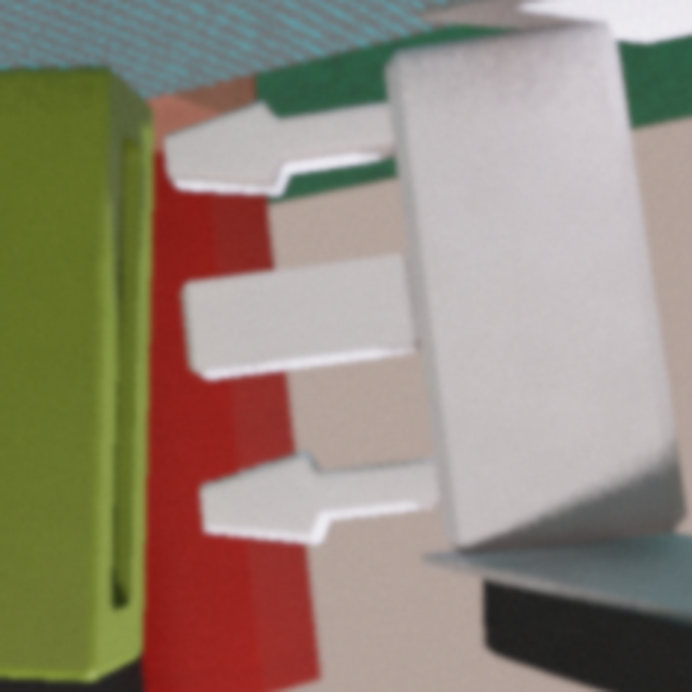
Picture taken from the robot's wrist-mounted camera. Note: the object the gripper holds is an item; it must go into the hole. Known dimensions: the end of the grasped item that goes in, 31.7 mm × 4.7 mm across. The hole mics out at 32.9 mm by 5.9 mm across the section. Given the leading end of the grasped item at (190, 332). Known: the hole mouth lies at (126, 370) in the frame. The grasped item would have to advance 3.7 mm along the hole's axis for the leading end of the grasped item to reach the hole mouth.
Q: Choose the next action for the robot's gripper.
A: Tilt the item's back end 8 deg down in the image, pivoting on its leading end. Roll it 3 deg counterclockwise, as seen from its back end. Shift the item 2.8 mm down in the image and 4.3 mm towards the camera. Then push it straight in.
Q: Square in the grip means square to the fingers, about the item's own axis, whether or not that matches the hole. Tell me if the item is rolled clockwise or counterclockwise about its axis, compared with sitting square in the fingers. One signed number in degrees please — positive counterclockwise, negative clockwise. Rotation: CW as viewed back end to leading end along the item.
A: -8
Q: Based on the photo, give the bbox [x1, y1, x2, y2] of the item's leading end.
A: [163, 133, 218, 530]
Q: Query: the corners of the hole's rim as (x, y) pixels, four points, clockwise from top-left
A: (122, 131), (141, 146), (131, 605), (110, 613)
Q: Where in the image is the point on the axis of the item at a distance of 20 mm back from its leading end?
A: (467, 295)
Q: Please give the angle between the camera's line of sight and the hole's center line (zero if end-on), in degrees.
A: 76
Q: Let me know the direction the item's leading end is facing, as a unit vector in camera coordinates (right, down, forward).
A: [-0.98, 0.13, 0.15]
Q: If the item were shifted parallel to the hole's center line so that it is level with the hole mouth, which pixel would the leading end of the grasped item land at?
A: (141, 331)
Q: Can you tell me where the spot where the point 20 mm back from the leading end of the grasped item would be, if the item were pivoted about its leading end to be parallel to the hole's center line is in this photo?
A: (469, 333)
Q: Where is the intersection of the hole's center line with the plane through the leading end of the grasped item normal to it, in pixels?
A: (178, 371)
